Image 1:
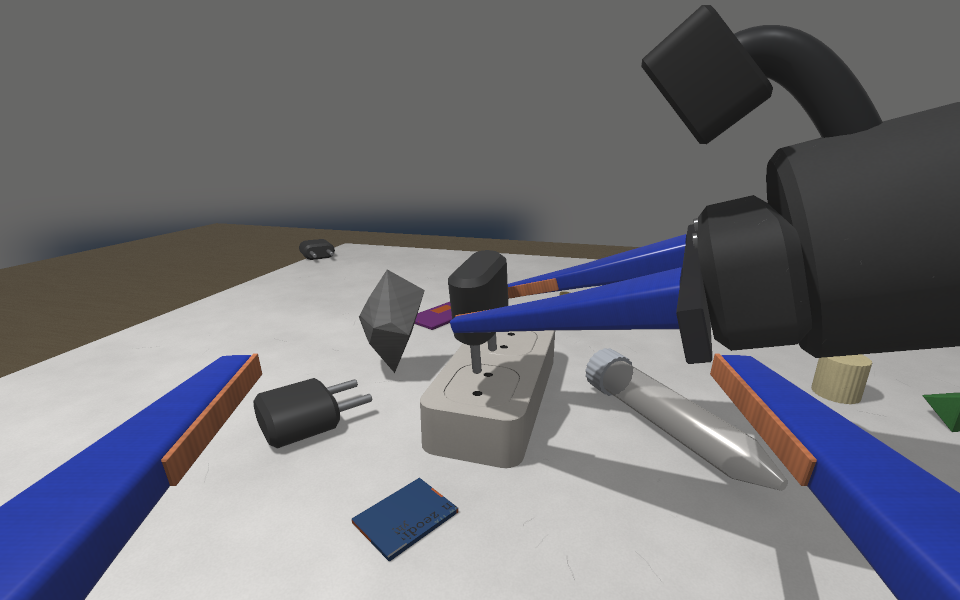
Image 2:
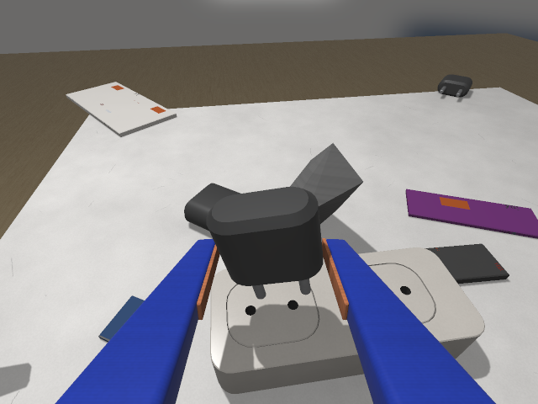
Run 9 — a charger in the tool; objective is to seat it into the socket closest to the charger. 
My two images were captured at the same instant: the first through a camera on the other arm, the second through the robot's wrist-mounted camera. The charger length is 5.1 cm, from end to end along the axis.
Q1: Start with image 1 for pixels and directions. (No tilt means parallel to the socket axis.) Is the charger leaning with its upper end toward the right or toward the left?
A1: Its upper end is leaning toward the left.
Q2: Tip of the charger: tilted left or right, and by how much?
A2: Right by 4°
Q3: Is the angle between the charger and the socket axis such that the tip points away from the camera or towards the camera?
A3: away
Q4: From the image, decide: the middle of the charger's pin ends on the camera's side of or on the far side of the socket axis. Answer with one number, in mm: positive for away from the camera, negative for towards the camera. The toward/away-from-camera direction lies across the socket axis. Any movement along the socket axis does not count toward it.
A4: 4.8
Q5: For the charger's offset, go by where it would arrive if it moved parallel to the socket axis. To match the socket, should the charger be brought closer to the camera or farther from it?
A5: Closer
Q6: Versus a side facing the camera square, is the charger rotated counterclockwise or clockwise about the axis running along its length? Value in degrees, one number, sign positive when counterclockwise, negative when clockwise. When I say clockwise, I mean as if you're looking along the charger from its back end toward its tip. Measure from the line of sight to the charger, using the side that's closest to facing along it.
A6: -26
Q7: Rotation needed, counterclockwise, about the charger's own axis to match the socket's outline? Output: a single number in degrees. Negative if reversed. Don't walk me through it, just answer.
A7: 8
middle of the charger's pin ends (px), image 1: x=485, y=360
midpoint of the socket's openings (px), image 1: x=482, y=383
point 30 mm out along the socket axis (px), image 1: x=483, y=325
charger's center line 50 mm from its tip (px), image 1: x=477, y=265
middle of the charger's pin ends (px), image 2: x=283, y=293
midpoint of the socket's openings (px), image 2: x=271, y=307
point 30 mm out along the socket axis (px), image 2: x=272, y=266
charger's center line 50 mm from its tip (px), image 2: x=259, y=205
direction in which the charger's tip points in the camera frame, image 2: [0.18, 0.74, 0.65]
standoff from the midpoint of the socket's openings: 10.1 mm
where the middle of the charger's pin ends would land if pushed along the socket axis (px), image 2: x=282, y=305
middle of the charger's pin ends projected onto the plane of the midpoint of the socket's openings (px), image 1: x=485, y=378
